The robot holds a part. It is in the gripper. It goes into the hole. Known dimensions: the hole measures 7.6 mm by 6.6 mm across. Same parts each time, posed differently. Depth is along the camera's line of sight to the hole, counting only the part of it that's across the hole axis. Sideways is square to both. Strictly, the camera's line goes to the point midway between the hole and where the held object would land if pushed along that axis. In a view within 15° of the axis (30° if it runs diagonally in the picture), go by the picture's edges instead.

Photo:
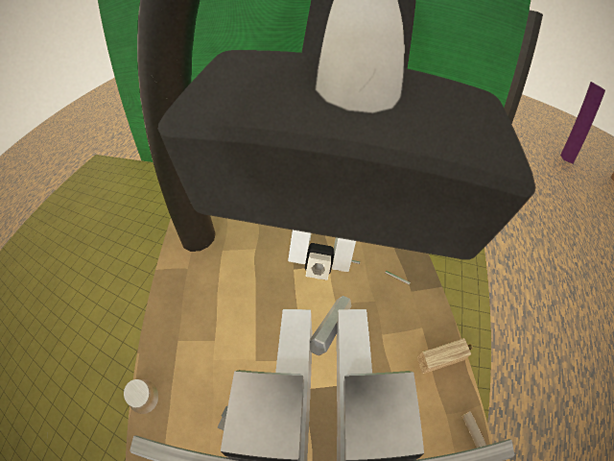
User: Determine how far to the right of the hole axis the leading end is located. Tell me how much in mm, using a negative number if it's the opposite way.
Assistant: +12.8
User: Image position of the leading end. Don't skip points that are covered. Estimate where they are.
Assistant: [344, 302]
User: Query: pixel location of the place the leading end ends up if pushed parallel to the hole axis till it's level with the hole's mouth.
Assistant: [342, 275]

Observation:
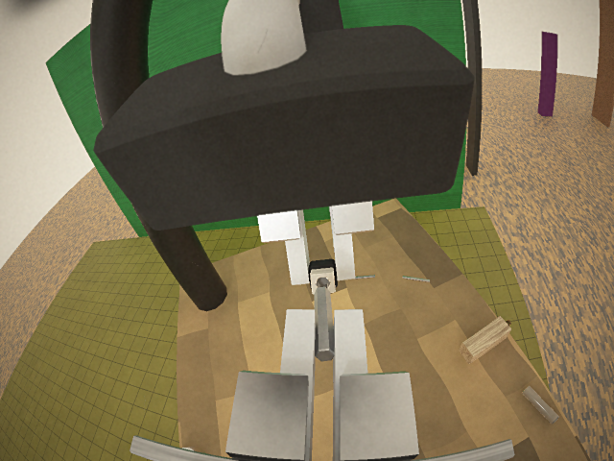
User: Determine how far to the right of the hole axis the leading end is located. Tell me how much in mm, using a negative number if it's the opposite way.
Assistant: -0.3
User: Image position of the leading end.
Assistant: [322, 292]
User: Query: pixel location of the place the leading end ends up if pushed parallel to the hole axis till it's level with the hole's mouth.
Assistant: [322, 277]

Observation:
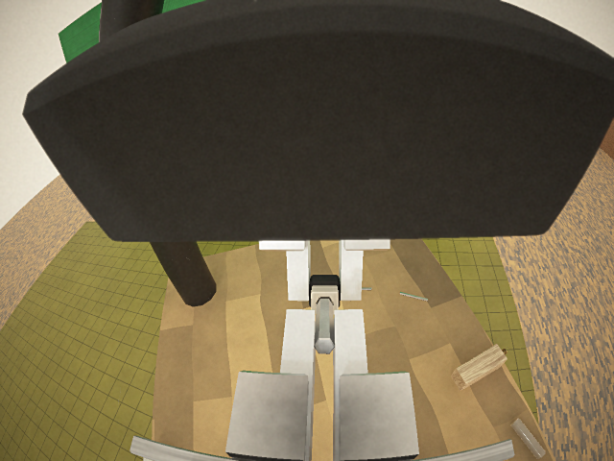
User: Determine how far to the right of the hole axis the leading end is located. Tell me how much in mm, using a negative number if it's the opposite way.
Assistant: 0.0
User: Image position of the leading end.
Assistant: [324, 304]
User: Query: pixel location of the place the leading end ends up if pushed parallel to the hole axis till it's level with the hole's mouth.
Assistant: [324, 303]

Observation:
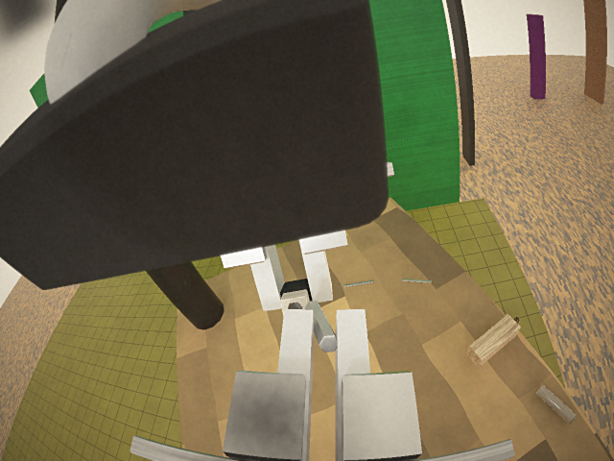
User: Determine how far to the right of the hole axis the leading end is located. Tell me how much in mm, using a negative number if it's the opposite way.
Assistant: +7.4
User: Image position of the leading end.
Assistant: [312, 307]
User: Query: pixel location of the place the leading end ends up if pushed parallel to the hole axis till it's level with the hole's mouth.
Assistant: [312, 305]

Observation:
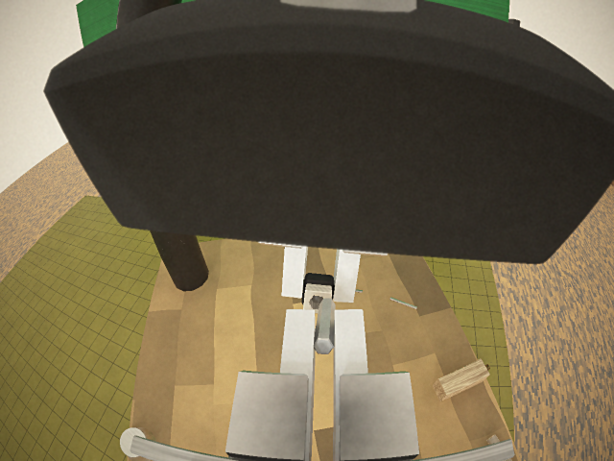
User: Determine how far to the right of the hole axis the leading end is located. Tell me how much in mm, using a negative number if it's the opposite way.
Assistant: +4.5
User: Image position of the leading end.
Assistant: [327, 304]
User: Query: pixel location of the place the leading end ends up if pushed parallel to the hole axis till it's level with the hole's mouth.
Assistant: [327, 302]

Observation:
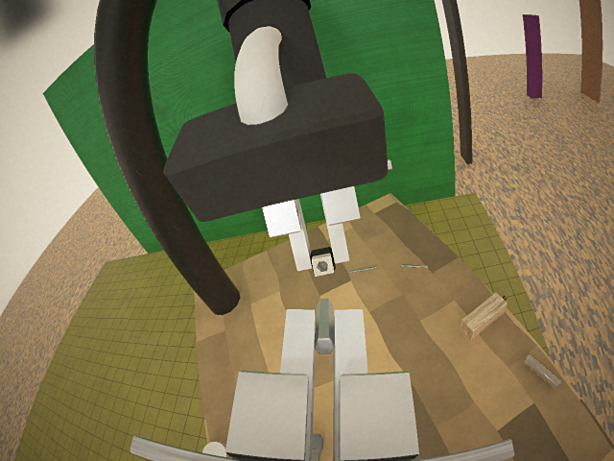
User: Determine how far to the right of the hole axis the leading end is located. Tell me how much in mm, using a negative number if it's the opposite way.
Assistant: +1.3
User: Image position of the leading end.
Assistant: [324, 304]
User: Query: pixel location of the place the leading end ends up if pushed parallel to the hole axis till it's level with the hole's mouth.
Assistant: [324, 271]

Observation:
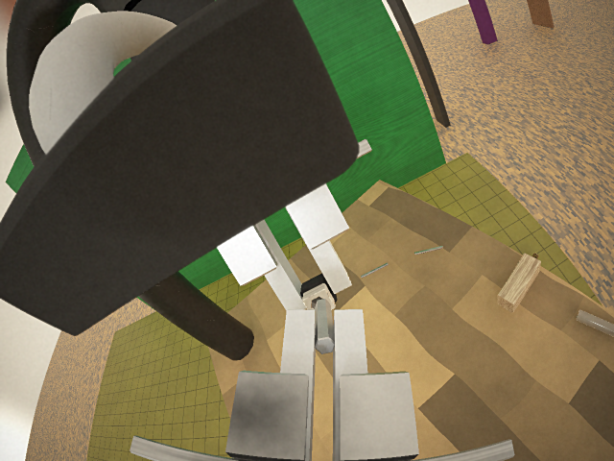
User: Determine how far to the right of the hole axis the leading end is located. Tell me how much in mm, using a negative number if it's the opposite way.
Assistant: +1.6
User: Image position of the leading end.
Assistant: [322, 305]
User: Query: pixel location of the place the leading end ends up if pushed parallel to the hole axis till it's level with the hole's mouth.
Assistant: [322, 301]

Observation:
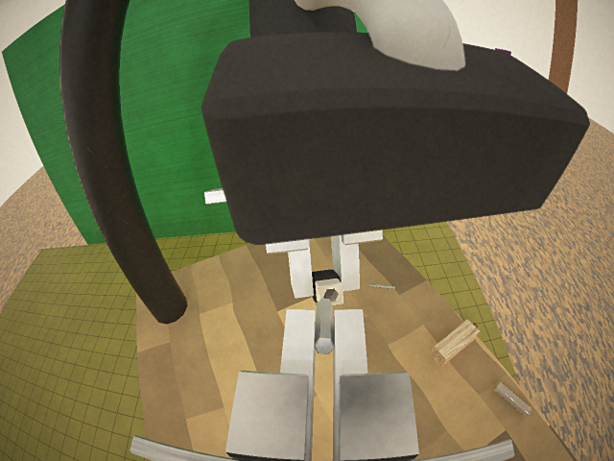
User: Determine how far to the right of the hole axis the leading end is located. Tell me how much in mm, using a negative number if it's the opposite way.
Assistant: -4.7
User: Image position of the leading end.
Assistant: [324, 304]
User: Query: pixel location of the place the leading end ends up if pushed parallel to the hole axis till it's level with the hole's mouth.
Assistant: [319, 295]
